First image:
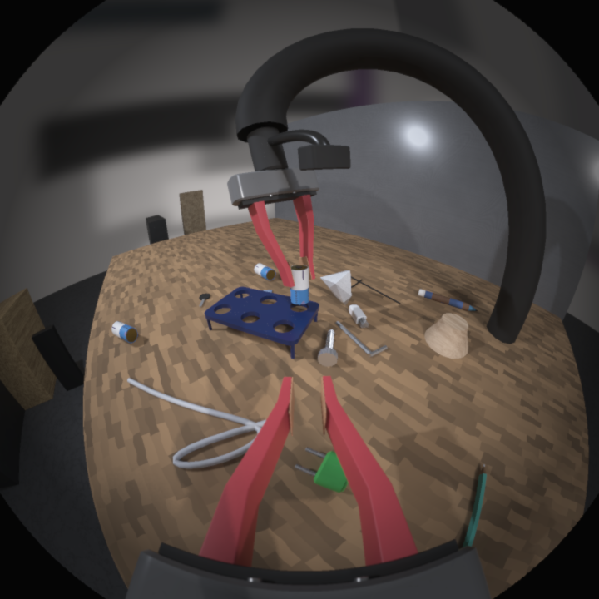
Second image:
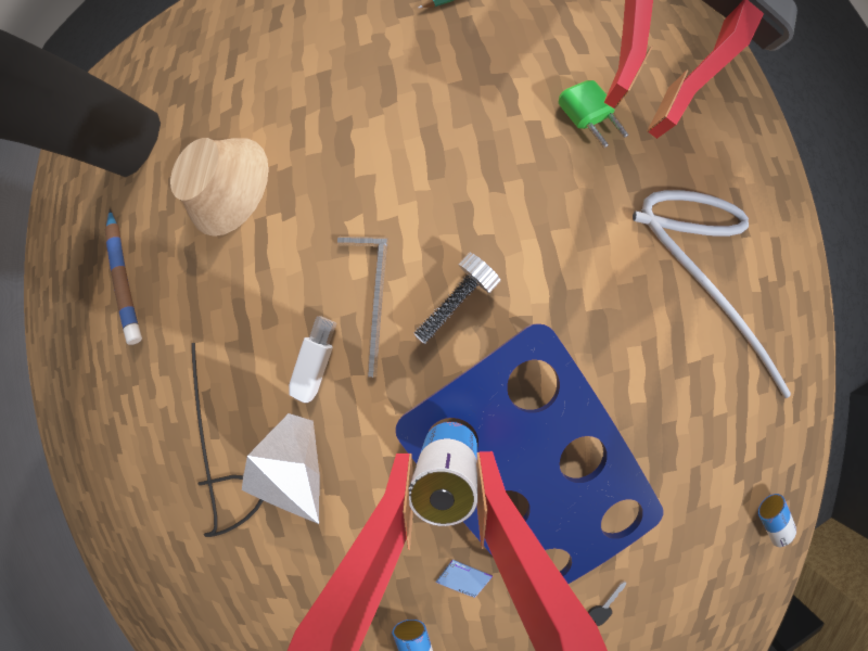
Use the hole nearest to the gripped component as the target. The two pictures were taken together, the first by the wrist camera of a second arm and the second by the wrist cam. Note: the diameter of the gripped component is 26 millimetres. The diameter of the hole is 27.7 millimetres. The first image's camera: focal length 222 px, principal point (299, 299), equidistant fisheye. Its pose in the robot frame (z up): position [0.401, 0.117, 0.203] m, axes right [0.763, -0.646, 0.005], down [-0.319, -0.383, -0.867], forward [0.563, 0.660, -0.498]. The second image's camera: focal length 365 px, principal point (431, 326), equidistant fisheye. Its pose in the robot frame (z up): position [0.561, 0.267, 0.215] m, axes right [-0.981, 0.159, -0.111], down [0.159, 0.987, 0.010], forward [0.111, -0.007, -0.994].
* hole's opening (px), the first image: (299, 306)
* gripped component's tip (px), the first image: (300, 300)
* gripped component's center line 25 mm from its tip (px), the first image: (299, 284)
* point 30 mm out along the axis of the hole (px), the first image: (299, 288)
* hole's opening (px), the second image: (452, 442)
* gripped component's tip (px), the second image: (450, 446)
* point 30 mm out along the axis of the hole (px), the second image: (448, 464)
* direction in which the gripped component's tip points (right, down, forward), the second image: [0.11, -0.08, 0.99]
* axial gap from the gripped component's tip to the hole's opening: 11.4 mm
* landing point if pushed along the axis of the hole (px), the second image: (451, 439)
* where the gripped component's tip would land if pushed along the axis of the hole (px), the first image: (300, 307)

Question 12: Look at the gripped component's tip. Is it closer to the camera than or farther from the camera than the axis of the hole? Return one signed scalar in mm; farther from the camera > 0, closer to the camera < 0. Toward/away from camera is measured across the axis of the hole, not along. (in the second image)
-2.1

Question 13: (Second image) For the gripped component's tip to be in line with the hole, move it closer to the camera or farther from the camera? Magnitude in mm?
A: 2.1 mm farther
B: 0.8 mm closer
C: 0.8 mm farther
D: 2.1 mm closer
A

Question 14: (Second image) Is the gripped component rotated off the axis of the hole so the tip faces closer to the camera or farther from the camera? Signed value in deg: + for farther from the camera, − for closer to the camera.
-4.2
